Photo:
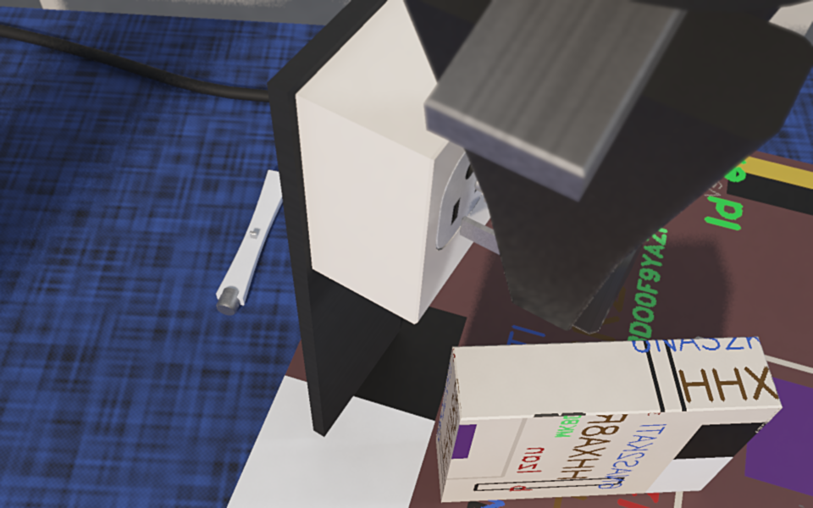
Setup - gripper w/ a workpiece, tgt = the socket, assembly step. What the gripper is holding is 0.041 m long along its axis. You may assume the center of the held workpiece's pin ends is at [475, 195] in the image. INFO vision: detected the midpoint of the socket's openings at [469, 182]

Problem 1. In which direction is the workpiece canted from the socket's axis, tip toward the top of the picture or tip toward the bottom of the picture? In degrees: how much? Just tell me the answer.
0 deg

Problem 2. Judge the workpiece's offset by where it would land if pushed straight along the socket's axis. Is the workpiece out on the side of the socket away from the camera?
No

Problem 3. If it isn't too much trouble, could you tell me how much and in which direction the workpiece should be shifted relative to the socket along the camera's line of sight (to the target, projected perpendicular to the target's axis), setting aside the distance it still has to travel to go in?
3 mm away from the camera
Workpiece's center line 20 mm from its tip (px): [548, 230]
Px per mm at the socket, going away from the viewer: 0.9
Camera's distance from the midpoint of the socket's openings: 21.0 cm
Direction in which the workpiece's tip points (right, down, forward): [-0.86, -0.44, 0.27]
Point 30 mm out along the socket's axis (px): [577, 234]
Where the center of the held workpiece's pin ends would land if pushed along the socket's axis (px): [463, 189]
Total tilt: 0 deg
